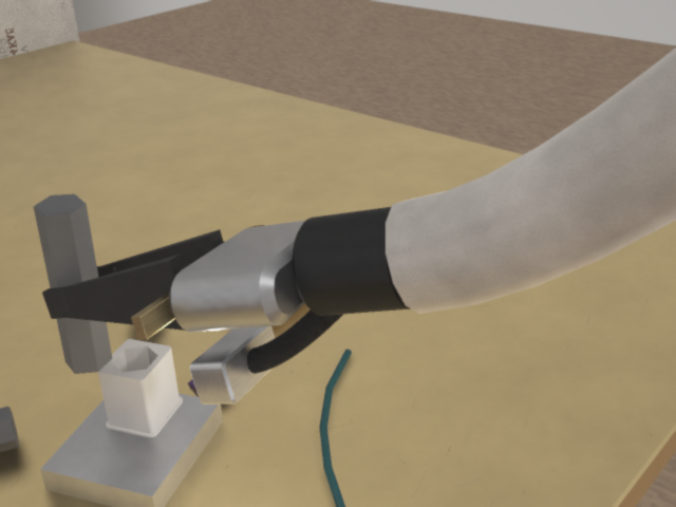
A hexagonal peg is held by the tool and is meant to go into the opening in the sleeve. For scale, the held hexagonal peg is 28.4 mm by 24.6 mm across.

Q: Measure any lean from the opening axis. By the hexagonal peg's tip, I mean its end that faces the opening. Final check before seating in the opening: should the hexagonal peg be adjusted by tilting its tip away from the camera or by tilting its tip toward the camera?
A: It should be adjusted by tilting its tip 2° toward the camera.

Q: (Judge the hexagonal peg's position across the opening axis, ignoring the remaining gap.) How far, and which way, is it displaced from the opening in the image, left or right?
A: 27.5 mm left

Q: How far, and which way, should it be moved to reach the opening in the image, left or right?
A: 27.5 mm right

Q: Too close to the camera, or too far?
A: Too close.

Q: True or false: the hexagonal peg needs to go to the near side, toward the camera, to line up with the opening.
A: False

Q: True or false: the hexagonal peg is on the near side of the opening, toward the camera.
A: True
